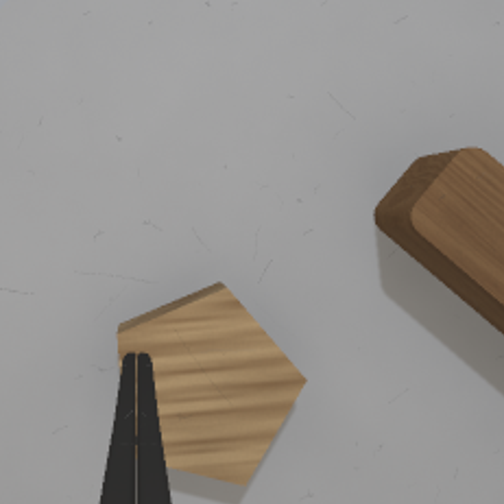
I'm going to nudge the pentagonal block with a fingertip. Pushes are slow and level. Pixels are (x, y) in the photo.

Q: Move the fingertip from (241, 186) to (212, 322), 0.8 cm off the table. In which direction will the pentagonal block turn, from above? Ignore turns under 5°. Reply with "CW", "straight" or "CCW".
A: straight
